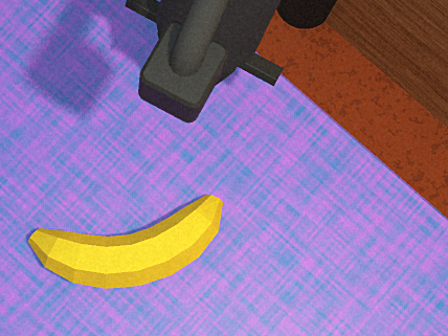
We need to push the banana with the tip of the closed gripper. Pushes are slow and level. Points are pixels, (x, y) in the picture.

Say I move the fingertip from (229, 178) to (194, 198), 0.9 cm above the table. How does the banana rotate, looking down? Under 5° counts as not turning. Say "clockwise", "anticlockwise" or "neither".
neither
